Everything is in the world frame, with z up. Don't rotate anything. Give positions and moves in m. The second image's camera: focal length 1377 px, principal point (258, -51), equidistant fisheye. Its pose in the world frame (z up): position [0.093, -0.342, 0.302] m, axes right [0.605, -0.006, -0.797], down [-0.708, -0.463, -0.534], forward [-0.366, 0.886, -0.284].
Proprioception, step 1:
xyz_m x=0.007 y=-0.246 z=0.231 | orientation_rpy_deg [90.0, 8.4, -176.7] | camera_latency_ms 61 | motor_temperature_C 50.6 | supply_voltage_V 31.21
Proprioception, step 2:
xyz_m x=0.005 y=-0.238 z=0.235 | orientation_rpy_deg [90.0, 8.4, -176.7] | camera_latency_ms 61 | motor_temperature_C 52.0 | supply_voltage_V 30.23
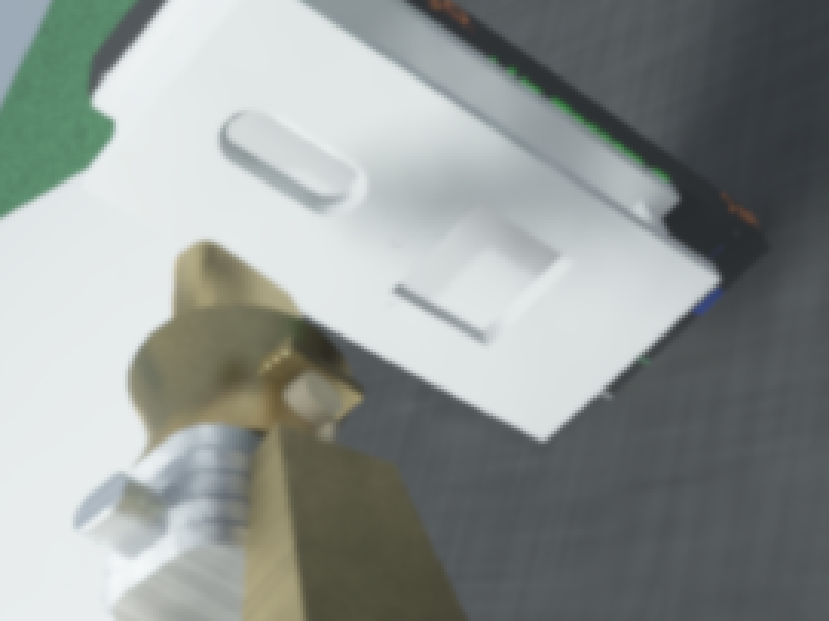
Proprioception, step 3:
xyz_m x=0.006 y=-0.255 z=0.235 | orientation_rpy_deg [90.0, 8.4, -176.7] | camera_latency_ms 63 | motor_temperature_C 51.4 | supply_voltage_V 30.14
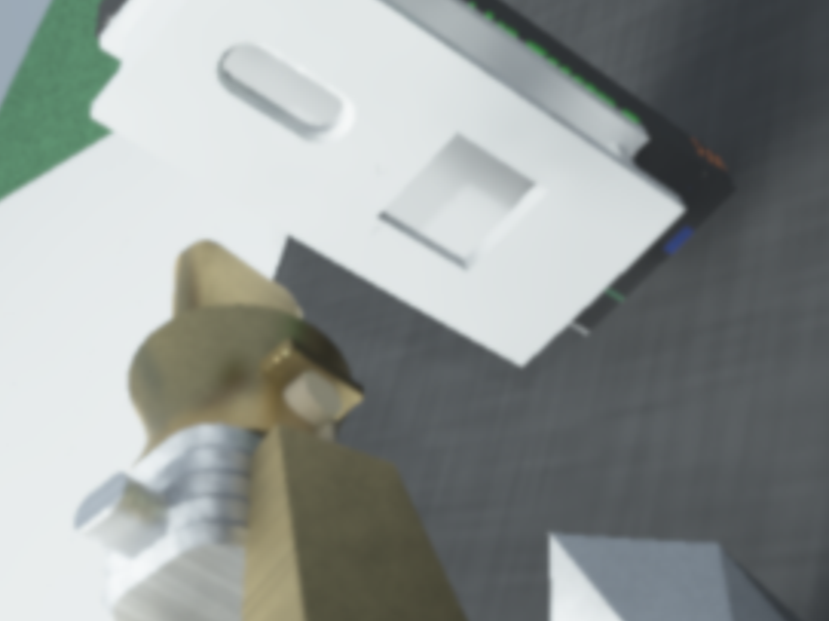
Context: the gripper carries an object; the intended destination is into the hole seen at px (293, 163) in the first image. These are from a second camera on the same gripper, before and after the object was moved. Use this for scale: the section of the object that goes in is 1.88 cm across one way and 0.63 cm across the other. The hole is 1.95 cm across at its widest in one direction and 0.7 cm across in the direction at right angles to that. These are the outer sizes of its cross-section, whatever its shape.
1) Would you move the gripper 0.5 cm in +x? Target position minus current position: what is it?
x=0.005 y=0.000 z=0.000
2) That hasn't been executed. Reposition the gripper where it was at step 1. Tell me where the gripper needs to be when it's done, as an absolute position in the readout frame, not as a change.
x=0.007 y=-0.246 z=0.231
